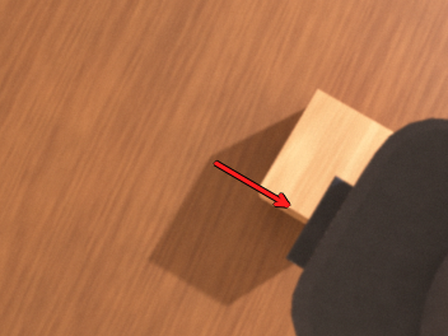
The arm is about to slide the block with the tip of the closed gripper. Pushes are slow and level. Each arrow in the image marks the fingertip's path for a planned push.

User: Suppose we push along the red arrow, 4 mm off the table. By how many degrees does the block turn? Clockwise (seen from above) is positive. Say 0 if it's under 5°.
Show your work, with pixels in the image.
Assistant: The push goes from (216, 163) to (287, 204).
In the image, it goes mostly right.
The center of mass is at (325, 165).
The push's line passes below the center of mass.
Pushing right, below the center of mass, turns it counterclockwise.
Answer: -42
